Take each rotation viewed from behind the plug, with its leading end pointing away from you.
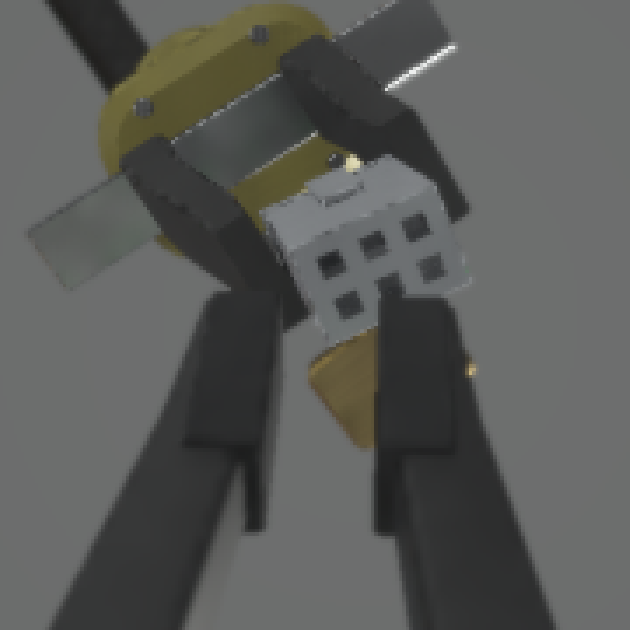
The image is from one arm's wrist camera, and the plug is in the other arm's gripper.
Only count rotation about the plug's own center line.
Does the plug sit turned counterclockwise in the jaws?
Yes

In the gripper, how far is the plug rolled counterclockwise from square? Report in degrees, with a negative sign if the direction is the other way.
9
